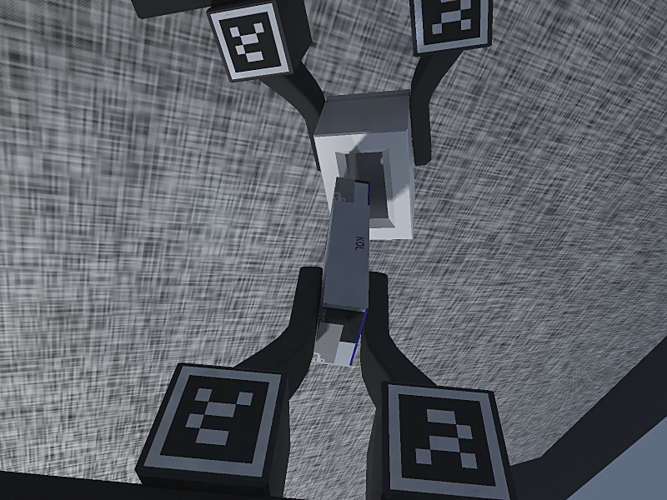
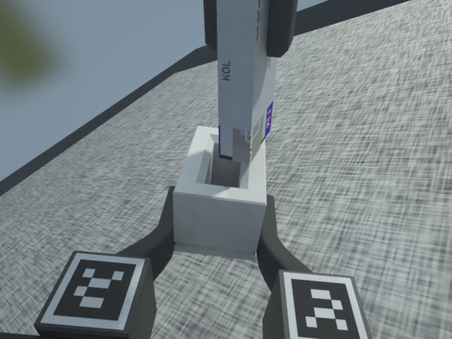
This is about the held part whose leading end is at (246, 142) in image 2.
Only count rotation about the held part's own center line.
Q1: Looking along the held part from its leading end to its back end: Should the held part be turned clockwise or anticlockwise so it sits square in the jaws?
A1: Clockwise
